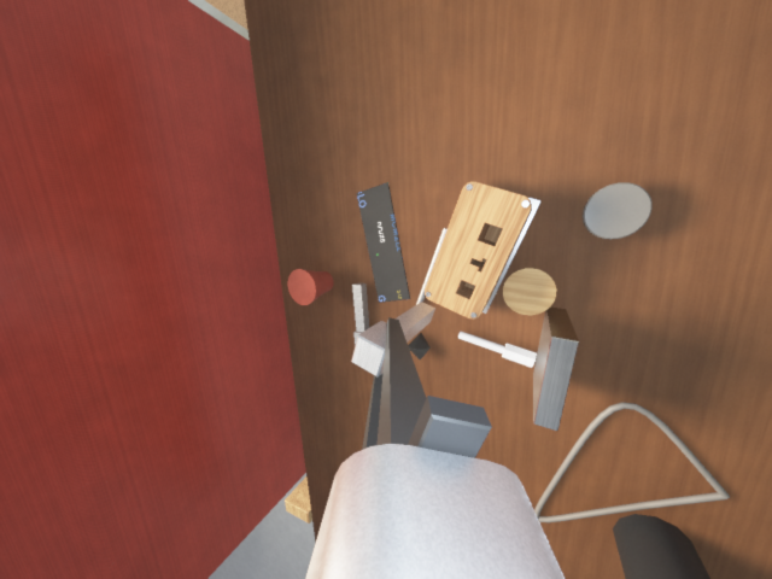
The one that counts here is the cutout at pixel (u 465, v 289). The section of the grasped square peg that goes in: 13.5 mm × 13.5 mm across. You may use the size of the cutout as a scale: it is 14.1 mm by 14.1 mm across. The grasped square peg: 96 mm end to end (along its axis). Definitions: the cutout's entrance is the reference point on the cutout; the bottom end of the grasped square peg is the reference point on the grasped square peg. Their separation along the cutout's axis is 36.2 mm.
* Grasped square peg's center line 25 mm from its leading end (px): (415, 320)
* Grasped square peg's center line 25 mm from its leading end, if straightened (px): (415, 320)

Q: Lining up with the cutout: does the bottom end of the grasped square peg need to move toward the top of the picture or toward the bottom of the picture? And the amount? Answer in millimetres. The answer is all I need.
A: 14.6 mm up

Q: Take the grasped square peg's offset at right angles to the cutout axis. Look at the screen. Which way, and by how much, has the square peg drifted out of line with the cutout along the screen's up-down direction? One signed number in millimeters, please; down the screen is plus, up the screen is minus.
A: +14.6 mm

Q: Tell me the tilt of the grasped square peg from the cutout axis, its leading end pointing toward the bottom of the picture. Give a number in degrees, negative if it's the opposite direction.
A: 0
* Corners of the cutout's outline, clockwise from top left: (461, 279), (476, 286), (469, 299), (455, 293)

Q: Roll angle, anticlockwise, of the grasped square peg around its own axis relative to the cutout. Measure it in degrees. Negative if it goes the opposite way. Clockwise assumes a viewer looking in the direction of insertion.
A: +2
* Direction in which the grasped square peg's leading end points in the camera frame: [0.46, -0.22, 0.86]

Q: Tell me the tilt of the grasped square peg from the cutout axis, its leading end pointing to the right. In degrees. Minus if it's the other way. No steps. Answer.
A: +1
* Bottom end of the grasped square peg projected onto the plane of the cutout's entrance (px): (438, 302)
